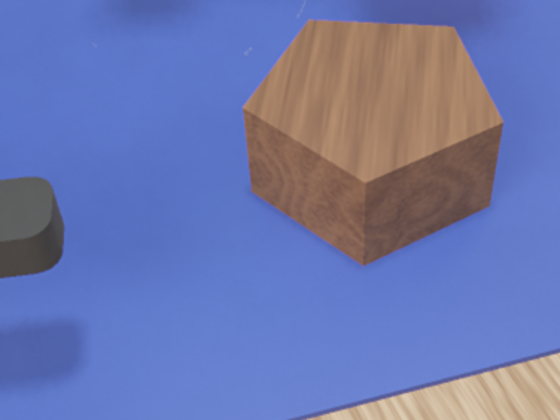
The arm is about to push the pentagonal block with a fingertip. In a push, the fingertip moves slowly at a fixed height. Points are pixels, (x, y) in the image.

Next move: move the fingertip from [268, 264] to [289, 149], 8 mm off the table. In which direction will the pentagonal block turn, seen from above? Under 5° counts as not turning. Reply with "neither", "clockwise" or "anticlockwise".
clockwise
